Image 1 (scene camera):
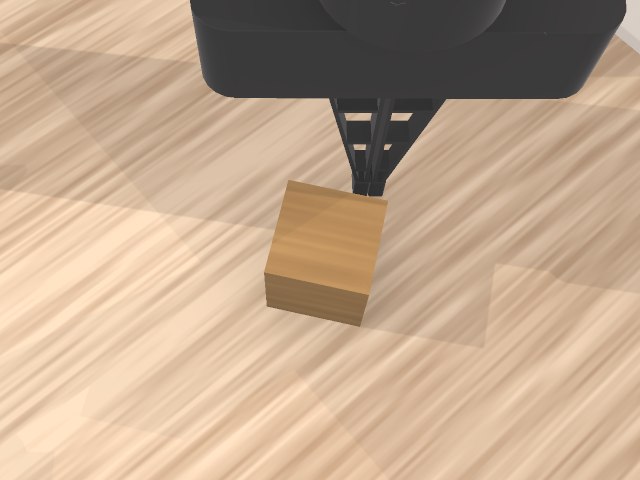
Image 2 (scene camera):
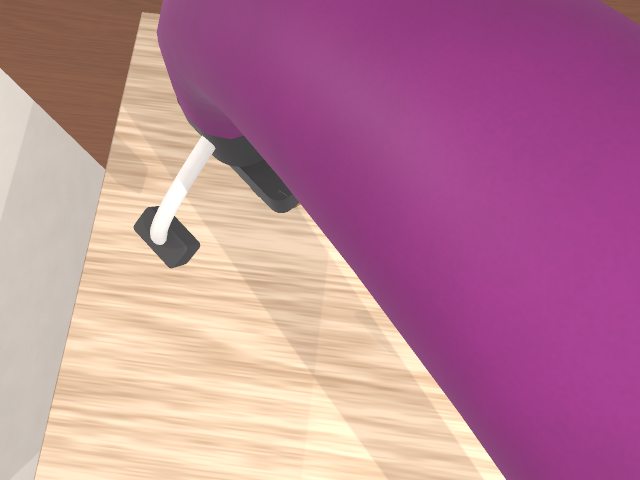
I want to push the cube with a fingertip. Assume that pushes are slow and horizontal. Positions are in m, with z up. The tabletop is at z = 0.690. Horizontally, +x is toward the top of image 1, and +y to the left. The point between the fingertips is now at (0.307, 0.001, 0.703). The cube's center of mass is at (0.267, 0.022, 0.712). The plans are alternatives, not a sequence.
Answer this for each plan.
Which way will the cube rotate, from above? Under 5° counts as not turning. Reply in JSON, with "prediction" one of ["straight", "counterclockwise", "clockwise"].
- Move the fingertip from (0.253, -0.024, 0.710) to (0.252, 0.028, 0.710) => {"prediction": "clockwise"}
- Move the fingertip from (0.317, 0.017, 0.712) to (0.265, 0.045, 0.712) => {"prediction": "counterclockwise"}
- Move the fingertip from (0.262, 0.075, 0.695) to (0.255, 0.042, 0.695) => {"prediction": "counterclockwise"}
